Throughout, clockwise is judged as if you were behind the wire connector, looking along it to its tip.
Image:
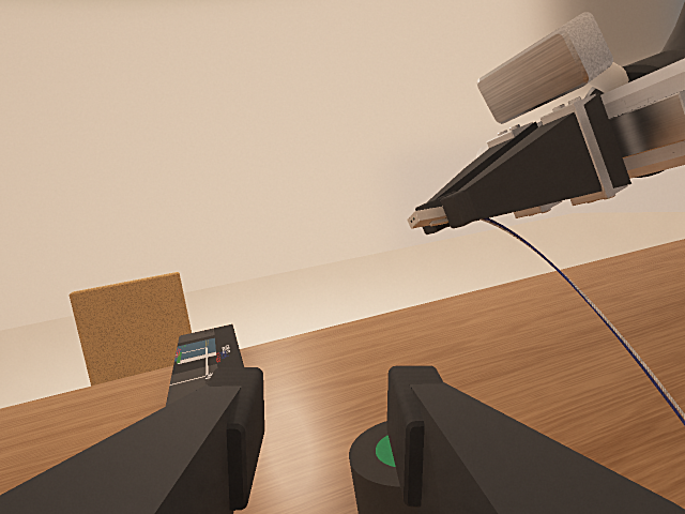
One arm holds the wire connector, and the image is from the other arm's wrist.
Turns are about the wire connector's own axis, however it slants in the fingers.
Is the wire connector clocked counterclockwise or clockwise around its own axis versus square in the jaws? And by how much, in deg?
19° clockwise

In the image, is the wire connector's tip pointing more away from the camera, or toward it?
Toward

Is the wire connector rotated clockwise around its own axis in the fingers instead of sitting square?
Yes
